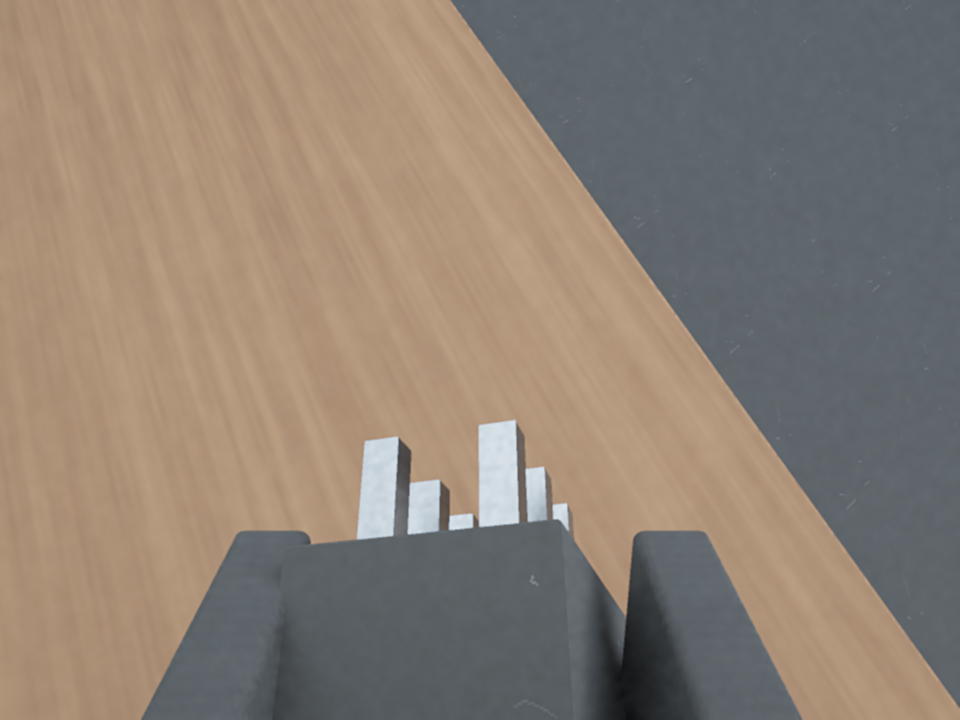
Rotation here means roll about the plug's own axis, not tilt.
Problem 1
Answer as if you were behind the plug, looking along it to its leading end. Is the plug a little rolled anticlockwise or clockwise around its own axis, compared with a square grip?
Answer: anticlockwise
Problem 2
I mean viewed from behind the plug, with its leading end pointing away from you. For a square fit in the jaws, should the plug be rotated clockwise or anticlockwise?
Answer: clockwise
